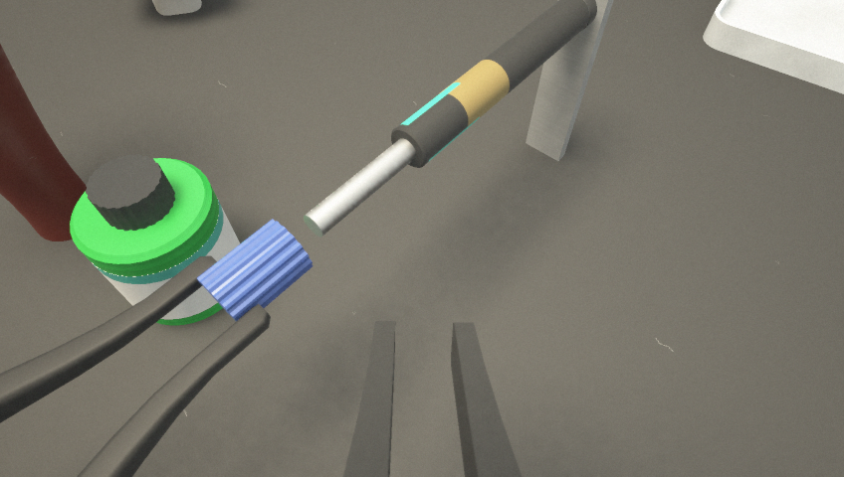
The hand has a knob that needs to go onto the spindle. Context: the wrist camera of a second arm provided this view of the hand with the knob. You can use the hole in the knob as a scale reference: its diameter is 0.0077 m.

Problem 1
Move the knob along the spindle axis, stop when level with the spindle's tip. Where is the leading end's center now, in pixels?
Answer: (312, 226)

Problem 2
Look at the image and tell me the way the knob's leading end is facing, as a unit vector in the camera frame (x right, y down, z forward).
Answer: [0.68, -0.64, 0.36]

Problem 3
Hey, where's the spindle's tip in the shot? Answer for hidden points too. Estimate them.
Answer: (312, 226)

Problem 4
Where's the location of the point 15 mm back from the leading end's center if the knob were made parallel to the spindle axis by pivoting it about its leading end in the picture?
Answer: (246, 280)

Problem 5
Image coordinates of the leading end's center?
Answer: (291, 243)

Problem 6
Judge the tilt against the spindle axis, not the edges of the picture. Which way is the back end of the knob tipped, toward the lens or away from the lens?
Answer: Away from the lens

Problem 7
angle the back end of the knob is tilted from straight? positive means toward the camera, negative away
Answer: -5°

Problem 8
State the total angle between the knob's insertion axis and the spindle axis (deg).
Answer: 5
